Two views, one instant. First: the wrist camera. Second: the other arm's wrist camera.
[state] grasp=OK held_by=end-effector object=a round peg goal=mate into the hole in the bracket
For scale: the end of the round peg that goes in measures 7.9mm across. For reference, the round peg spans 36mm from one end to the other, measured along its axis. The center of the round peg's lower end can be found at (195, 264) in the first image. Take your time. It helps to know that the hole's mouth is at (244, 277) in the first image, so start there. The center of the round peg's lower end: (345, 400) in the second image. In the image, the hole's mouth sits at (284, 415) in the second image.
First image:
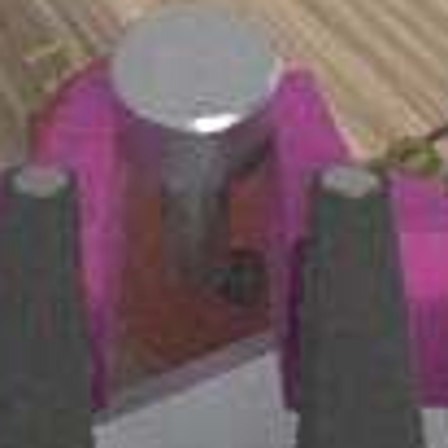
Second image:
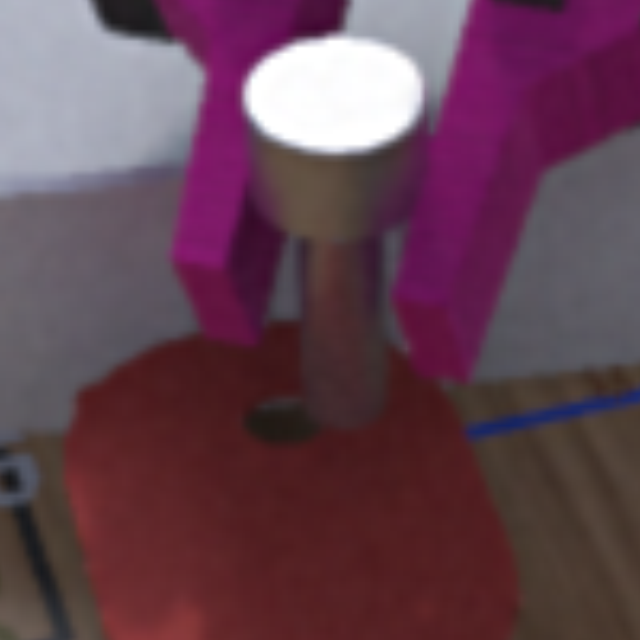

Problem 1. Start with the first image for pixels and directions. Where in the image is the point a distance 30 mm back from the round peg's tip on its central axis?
(195, 101)

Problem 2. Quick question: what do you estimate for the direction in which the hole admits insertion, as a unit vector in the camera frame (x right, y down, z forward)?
[0.00, 0.74, 0.67]

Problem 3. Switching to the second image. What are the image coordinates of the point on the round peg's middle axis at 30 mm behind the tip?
(338, 149)

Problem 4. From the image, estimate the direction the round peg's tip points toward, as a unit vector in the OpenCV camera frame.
[-0.03, 0.76, 0.65]

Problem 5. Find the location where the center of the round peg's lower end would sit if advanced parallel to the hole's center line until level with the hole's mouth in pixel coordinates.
(345, 425)

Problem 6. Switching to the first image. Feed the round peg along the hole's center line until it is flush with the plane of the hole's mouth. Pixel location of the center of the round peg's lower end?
(195, 278)

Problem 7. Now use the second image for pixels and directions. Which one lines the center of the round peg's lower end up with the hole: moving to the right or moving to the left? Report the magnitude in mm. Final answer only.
left, 6 mm

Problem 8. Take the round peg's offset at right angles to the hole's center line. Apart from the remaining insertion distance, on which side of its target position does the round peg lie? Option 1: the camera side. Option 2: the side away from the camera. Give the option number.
1

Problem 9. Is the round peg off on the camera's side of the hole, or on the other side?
the camera's side
